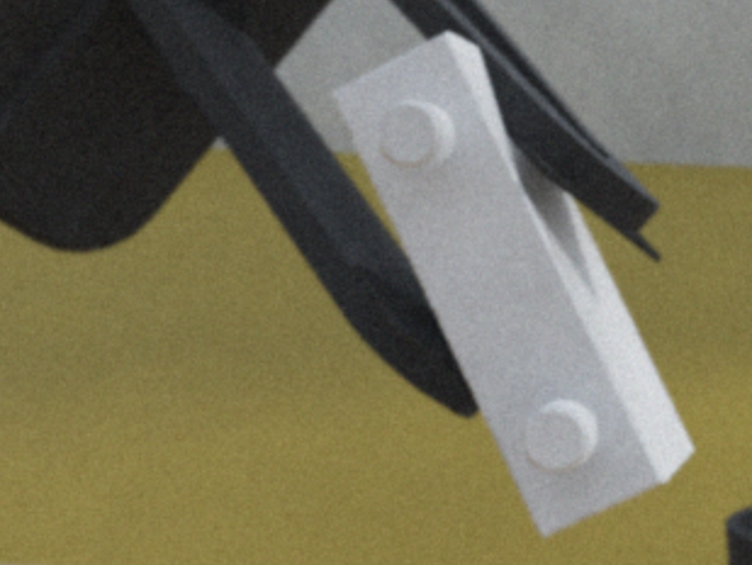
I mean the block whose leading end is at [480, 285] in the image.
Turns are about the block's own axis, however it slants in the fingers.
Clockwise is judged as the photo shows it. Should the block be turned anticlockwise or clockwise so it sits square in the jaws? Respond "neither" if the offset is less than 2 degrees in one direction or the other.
anticlockwise
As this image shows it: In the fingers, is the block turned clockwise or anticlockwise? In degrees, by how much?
22 degrees clockwise
